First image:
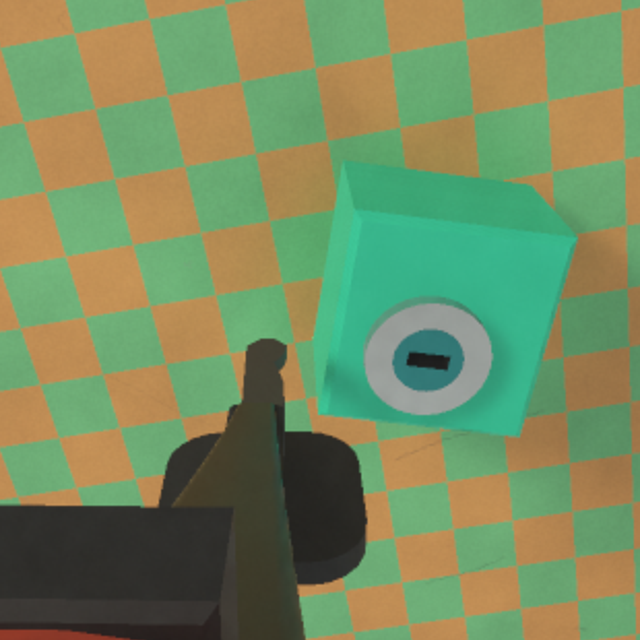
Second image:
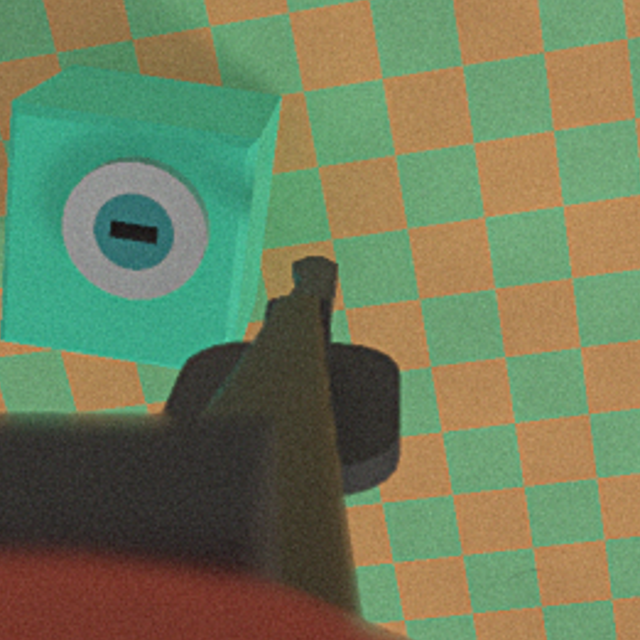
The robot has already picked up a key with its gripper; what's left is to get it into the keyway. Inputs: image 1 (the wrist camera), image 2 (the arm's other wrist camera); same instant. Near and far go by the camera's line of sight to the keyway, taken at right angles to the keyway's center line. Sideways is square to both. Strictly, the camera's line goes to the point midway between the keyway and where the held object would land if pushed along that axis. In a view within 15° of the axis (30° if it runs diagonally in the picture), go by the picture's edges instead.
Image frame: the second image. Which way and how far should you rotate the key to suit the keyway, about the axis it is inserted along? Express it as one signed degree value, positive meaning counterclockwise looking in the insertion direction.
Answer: -8°

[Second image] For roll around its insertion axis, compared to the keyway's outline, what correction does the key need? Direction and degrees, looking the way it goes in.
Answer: Clockwise 8°

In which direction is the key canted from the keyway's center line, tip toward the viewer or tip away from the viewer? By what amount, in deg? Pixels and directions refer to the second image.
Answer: 0 degrees

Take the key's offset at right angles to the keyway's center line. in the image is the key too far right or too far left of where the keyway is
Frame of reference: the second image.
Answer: too far right

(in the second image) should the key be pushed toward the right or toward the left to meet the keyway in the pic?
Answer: toward the left
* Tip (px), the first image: [267, 344]
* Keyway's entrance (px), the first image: [428, 360]
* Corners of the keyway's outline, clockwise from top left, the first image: [408, 351], [450, 356], [447, 370], [405, 365]
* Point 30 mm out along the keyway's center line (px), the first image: [458, 455]
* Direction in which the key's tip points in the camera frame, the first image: [-0.01, -0.40, 0.92]
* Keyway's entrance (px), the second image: [133, 232]
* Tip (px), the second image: [315, 263]
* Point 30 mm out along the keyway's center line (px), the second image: [76, 310]
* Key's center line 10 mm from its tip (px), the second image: [310, 288]
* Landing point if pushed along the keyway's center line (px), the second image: [316, 261]
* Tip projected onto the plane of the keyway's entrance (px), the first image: [268, 341]

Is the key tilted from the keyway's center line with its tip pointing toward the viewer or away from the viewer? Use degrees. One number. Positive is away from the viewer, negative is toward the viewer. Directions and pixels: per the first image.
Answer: 0

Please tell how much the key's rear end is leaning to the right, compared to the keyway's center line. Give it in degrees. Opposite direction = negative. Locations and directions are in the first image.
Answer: 0
